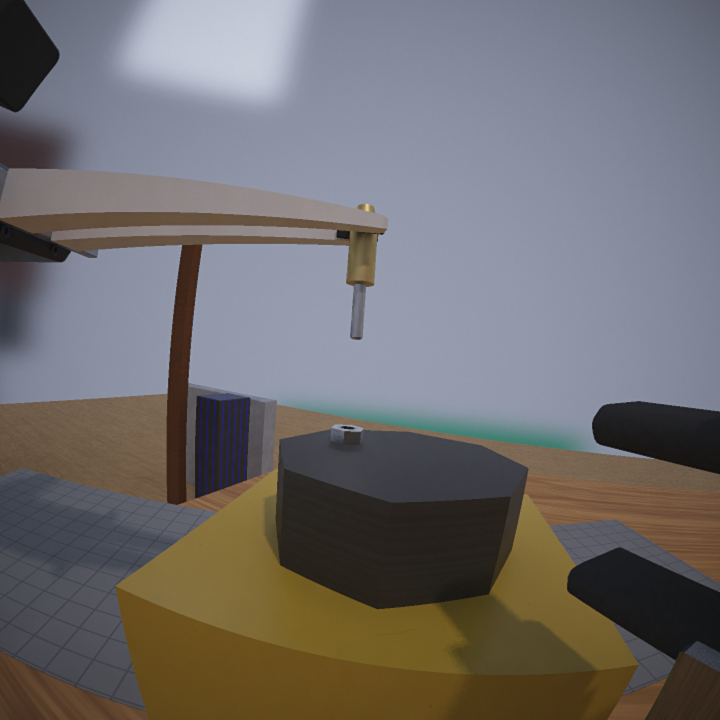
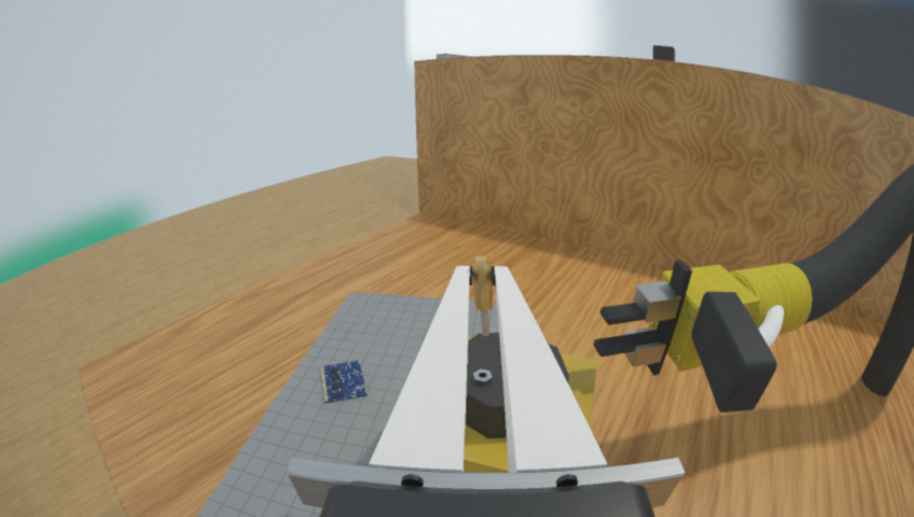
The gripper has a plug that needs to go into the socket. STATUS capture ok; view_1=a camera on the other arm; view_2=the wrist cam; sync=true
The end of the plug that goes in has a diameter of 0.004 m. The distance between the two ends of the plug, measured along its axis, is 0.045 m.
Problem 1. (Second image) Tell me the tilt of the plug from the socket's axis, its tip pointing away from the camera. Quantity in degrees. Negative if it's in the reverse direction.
1
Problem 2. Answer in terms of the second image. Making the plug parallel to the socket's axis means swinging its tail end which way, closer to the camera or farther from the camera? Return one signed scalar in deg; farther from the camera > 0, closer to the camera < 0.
1
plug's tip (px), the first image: (356, 339)
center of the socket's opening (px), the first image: (347, 427)
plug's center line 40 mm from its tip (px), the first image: (364, 220)
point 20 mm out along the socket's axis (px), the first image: (353, 366)
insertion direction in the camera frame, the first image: [-0.09, 0.99, 0.03]
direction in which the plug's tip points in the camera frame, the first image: [-0.07, 1.00, -0.04]
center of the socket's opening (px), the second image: (482, 375)
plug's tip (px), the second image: (485, 334)
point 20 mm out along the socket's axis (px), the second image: (483, 347)
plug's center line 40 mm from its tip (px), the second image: (481, 267)
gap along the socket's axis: 2.85 cm
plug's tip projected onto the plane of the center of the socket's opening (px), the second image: (484, 375)
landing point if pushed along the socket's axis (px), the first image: (347, 428)
